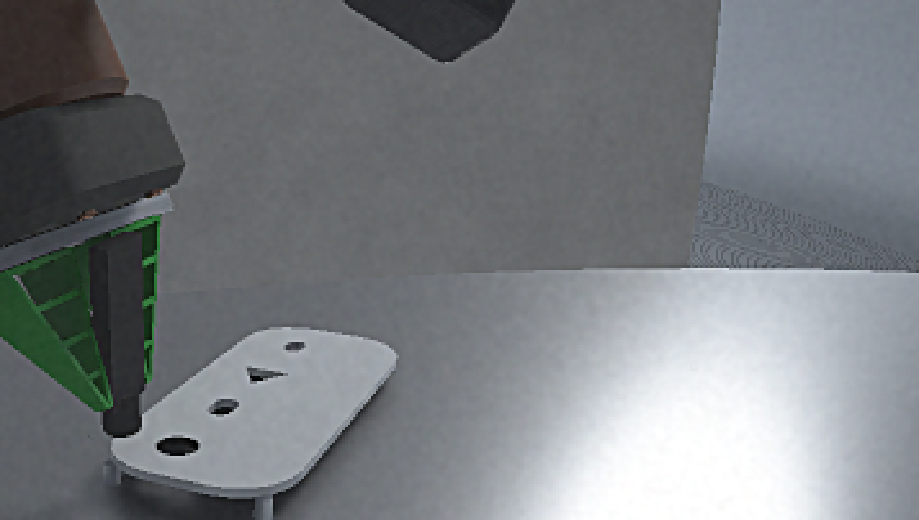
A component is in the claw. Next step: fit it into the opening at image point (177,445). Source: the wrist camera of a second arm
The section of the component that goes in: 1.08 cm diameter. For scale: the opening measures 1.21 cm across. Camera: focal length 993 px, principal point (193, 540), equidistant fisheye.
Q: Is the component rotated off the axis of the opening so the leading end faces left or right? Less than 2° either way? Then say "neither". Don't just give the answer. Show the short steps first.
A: Leading end at (121, 429)
50 mm back along its center line: (116, 257)
If it were straight, that would be at (116, 255)
The difference has a component of 0.4 px left
At about 3.85 px/mm, that's 0.4 / 3.85 = 0.1 mm
Its rear end leans asin(0.1 / 50) = 0° that way
=> neither
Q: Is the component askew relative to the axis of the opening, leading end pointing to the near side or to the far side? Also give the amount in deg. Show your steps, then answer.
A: If it were straight, the component would be seen about 66° from end-on
It's seen about 64° from end-on
Its rear end leans 66 - 64 = 2° to the near side, so its leading end points to the far side
=> 2° to the far side
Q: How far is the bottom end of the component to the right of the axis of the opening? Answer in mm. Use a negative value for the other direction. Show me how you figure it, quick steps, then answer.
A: Leading end at (121, 429), opening at (177, 445)
Gap along the axis ≈ 7.1 mm
Pushed straight in, it lands at (122, 452)
Its miss has a component of 54.9 px left
Scale that way ≈ 3.52 px/mm
Offset = 54.9 / 3.52 = 15.6 mm
=> -15.6
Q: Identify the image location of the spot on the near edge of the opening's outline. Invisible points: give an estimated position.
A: (178, 455)
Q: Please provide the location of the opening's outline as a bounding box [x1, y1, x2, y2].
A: [156, 437, 198, 455]
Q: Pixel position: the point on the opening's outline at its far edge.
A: (176, 437)
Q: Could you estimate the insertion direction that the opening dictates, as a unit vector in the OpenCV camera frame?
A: [0.00, 0.86, 0.51]
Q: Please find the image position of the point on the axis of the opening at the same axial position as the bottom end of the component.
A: (177, 423)
